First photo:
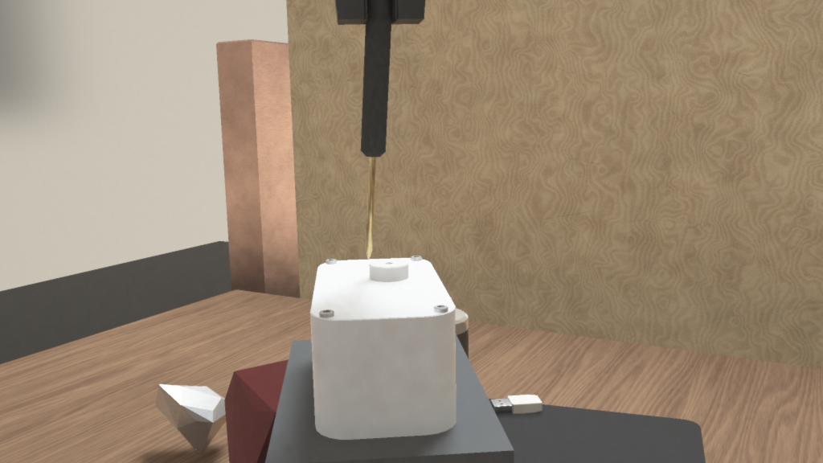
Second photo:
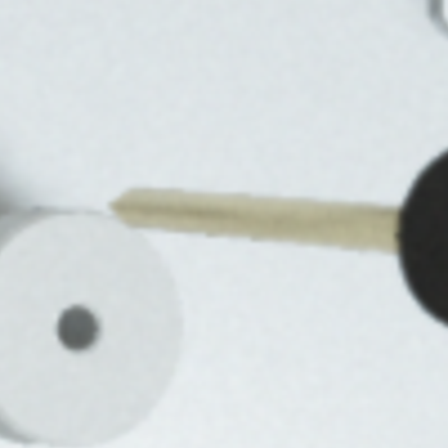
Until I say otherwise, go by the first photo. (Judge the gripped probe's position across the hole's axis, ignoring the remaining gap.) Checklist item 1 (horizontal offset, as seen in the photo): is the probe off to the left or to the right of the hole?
Left

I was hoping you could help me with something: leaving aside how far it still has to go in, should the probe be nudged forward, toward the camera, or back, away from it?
forward

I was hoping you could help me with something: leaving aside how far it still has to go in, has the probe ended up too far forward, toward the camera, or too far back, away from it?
back

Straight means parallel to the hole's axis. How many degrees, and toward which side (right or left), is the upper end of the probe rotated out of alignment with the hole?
4° to the right

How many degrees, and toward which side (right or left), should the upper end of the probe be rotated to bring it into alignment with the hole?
4° to the left

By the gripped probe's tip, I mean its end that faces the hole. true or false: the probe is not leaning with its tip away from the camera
false

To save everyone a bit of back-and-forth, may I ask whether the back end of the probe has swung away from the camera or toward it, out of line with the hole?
Toward

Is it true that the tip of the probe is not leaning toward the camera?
Yes
